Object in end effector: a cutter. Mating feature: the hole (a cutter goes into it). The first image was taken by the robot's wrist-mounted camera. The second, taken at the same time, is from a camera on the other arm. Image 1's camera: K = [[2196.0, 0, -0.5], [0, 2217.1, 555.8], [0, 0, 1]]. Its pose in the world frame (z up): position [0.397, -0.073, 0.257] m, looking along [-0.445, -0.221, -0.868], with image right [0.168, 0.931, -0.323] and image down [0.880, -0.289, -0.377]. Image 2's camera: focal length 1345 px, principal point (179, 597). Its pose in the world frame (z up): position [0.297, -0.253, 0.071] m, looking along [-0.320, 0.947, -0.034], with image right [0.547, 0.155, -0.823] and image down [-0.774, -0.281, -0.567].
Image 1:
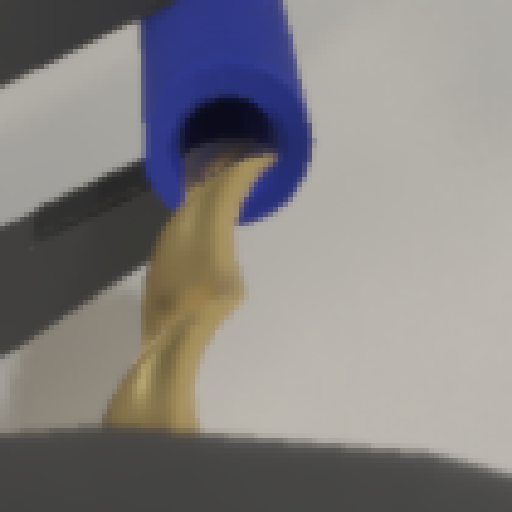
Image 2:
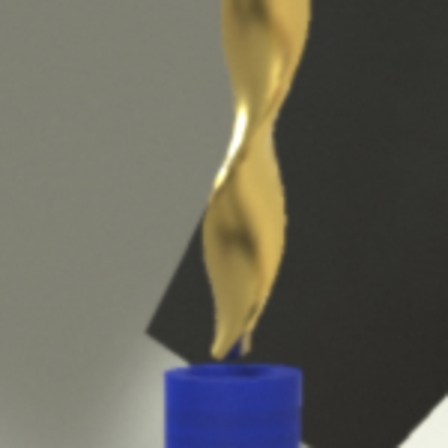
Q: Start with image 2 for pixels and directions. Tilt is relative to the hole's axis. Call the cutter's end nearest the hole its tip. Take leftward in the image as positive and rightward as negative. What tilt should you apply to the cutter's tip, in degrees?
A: -5°

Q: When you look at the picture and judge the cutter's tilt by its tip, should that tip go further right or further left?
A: The tip should go further right.

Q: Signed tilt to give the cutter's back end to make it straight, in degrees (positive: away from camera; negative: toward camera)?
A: +15°

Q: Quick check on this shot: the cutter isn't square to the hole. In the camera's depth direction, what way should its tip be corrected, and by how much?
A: Toward the camera, 15°

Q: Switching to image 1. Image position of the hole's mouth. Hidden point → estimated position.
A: (228, 147)

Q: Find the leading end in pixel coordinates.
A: (230, 159)

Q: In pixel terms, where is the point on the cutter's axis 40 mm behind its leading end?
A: (162, 413)

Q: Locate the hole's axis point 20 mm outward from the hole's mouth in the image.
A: (238, 226)

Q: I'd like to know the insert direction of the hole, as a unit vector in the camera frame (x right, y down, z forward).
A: [0.04, -0.51, 0.86]

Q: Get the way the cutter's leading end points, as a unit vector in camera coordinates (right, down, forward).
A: [0.22, -0.66, 0.72]

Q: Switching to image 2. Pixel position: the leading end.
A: (232, 346)

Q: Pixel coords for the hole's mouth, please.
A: (232, 372)

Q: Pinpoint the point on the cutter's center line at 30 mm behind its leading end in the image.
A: (257, 87)

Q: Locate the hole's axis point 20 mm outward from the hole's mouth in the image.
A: (231, 201)

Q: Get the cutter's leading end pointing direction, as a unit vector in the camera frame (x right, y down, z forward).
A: [-0.07, 0.85, 0.52]

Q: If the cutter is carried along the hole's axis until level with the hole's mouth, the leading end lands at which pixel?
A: (232, 372)

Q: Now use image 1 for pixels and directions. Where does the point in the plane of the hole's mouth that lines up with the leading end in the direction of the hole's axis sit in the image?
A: (228, 147)
